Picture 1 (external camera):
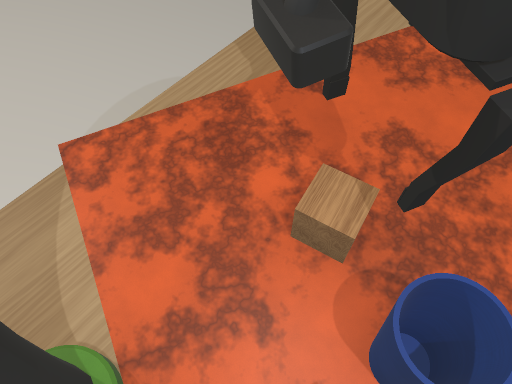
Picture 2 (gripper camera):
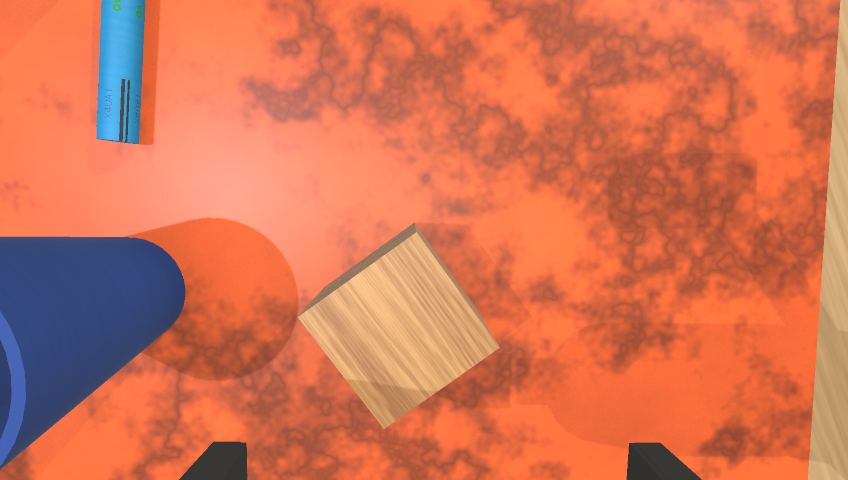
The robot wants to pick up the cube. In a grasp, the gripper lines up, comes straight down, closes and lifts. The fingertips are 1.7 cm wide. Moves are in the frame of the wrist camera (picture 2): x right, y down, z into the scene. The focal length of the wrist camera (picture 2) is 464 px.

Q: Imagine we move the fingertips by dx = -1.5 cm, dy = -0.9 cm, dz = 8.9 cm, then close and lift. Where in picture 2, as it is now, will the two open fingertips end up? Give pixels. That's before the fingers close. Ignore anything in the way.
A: (288, 356) and (511, 358)

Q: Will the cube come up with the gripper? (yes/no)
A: no

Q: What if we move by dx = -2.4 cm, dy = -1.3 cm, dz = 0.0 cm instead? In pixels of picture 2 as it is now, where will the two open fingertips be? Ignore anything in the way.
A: (159, 422) and (541, 423)

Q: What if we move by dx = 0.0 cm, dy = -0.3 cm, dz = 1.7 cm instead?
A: (269, 432) and (602, 433)

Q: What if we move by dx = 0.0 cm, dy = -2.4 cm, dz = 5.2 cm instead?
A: (299, 340) and (568, 342)

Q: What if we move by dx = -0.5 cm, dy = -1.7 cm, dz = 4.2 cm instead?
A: (279, 366) and (564, 368)
